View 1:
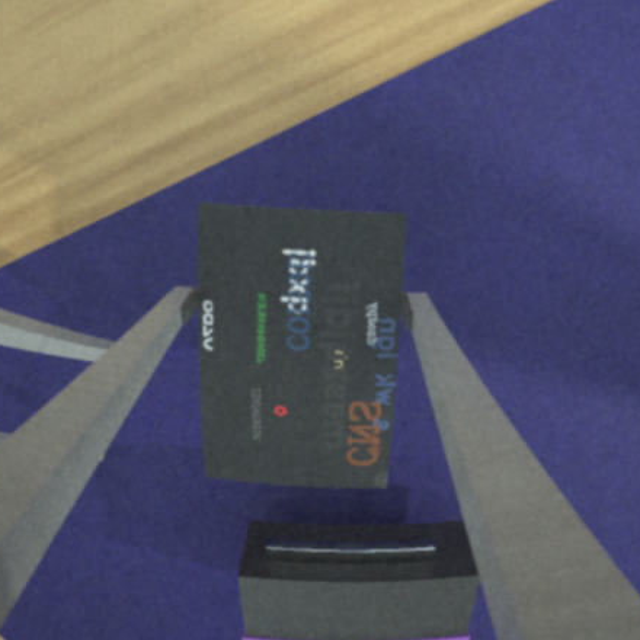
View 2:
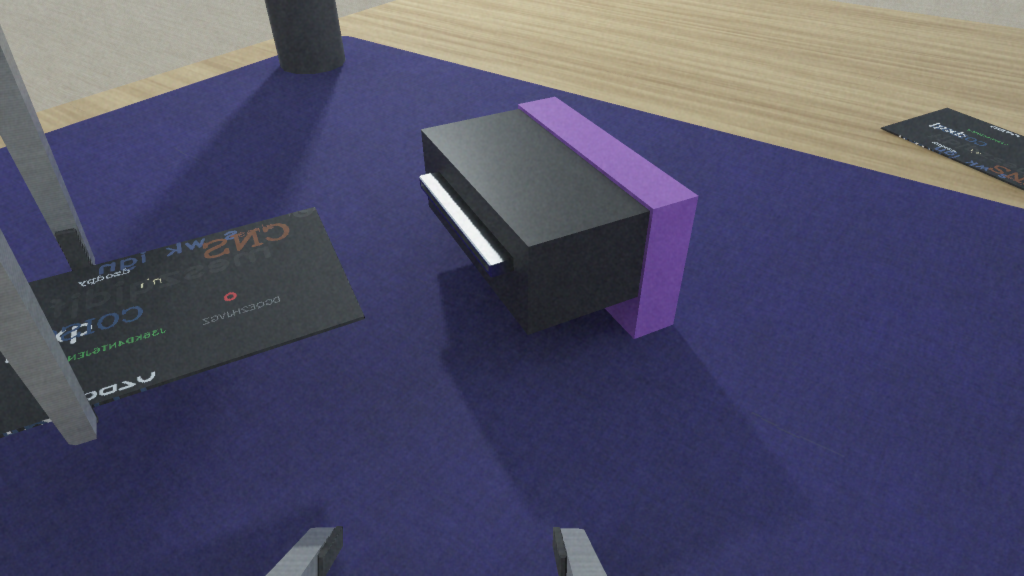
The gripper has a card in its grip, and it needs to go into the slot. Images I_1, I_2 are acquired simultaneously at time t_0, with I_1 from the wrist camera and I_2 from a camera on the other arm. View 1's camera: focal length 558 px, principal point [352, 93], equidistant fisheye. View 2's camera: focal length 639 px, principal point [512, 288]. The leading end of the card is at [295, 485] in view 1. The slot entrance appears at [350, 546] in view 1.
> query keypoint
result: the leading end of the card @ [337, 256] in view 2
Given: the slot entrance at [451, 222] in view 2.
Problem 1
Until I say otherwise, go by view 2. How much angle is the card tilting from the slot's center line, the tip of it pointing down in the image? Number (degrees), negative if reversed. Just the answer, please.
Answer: -1.2

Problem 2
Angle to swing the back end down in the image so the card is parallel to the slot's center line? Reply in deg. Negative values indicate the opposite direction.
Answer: -1.2

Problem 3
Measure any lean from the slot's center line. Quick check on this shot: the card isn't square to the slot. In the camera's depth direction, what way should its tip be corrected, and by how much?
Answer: Away from the camera, 2.1°

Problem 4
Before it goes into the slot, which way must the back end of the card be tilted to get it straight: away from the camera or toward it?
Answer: The back end must be tilted 2.1° toward the camera.

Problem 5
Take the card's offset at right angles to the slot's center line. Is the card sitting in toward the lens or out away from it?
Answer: in
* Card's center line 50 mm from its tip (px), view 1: [297, 339]
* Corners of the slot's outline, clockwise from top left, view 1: [271, 541], [429, 542], [430, 546], [271, 545]
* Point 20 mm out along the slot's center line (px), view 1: [352, 507]
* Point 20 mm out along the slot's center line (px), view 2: [389, 238]
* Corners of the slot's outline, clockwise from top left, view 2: [420, 181], [487, 265], [488, 271], [421, 186]
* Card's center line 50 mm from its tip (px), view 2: [129, 317]
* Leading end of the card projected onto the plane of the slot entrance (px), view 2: [472, 220]
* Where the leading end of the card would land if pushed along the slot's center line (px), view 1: [297, 566]
